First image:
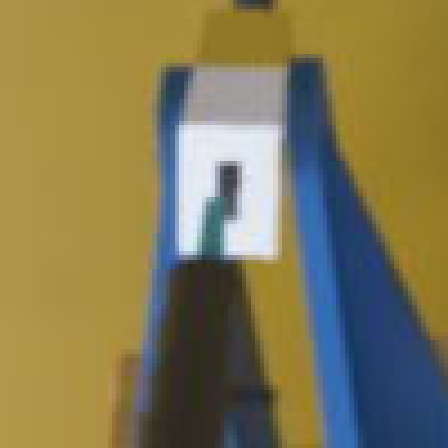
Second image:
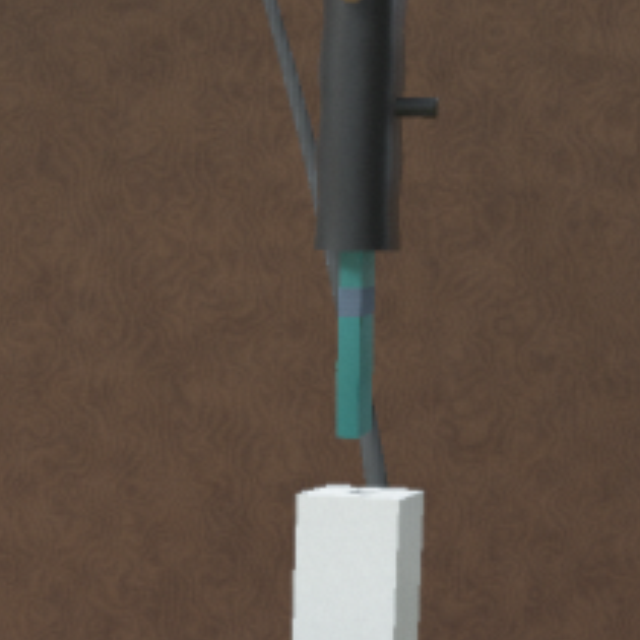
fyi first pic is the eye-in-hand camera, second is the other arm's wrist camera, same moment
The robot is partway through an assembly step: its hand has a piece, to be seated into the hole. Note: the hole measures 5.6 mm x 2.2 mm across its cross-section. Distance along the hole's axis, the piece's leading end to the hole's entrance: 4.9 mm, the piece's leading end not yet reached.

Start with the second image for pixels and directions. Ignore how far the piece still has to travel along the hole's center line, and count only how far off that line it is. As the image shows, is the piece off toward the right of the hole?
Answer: No

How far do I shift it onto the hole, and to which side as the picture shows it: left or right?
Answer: 1.0 mm to the right

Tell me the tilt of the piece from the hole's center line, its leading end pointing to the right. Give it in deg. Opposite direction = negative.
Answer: 1

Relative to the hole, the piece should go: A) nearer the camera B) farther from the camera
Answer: B

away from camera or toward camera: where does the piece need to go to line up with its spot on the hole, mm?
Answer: away from camera, 0.9 mm

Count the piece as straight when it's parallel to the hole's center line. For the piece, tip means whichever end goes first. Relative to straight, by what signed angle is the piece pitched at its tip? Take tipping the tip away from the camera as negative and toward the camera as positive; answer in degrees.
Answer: -6°

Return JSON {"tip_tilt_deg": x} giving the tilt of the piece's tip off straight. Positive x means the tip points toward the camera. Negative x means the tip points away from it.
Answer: {"tip_tilt_deg": -6}

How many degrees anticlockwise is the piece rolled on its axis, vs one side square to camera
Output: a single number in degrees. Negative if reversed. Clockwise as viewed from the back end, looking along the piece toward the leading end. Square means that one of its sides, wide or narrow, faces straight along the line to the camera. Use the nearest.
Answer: -13
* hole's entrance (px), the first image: (228, 191)
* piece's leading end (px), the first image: (215, 223)
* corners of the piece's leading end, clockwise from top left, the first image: (204, 195), (227, 195), (225, 251), (204, 250)
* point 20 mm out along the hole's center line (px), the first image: (213, 282)
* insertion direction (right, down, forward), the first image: [0.00, -0.46, 0.89]
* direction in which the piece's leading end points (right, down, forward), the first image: [0.01, -0.55, 0.83]
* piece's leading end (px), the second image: (354, 434)
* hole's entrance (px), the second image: (363, 492)
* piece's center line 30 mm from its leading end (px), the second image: (363, 74)
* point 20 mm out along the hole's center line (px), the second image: (373, 255)
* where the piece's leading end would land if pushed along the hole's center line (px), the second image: (351, 492)
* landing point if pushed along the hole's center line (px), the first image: (219, 202)
